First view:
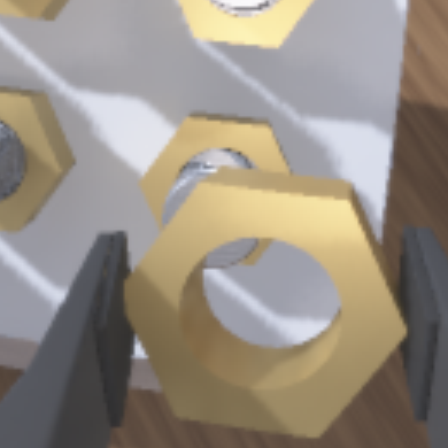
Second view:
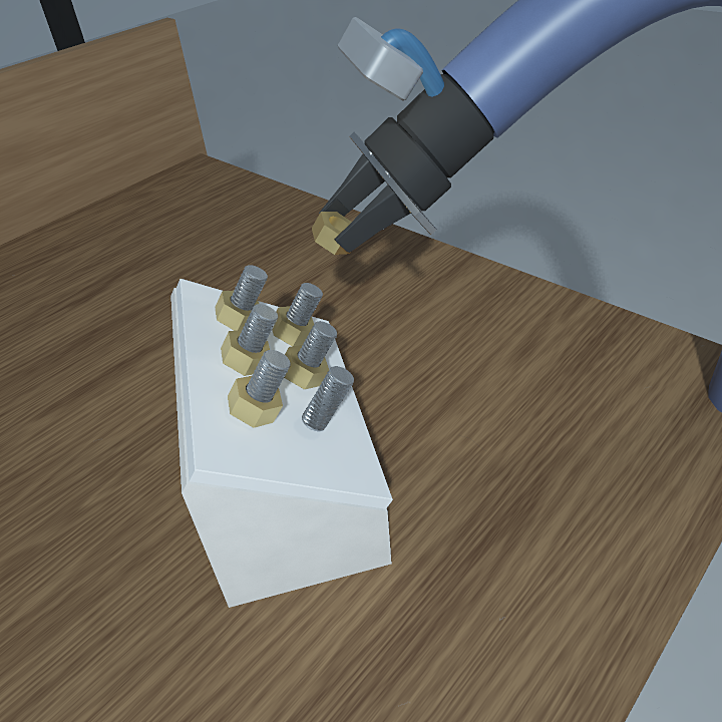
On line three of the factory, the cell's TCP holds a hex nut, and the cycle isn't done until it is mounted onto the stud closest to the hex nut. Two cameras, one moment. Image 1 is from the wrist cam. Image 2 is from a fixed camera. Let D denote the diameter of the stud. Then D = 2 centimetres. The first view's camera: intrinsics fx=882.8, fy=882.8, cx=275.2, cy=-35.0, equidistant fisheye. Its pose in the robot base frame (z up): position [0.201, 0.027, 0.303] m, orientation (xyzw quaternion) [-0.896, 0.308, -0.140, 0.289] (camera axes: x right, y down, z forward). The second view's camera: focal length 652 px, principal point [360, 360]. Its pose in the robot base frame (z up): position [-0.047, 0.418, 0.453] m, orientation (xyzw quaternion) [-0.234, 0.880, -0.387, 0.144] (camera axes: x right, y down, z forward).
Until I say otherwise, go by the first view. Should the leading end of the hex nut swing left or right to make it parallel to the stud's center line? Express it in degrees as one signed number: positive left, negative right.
7
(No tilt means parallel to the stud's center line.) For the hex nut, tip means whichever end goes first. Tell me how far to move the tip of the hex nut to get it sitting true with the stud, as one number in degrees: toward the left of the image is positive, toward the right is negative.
7°
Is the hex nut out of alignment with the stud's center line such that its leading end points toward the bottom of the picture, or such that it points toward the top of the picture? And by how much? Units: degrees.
down, 1°
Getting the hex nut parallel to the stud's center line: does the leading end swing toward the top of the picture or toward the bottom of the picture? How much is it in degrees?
up, 1°
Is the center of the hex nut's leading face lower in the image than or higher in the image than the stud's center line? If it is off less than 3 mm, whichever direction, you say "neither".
neither
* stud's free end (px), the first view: [212, 221]
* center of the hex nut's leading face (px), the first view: [273, 281]
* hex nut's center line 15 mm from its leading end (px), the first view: [261, 310]
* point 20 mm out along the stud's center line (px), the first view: [206, 245]
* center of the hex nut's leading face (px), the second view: [330, 241]
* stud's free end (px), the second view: [312, 289]
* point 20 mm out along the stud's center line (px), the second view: [323, 269]
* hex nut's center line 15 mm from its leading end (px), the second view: [339, 226]
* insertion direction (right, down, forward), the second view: [-0.46, 0.75, 0.48]
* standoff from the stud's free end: 40.9 mm
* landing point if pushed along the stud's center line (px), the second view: [309, 282]
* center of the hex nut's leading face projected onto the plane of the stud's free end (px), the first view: [270, 222]
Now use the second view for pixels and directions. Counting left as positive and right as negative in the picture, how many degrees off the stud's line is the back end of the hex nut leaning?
-3°
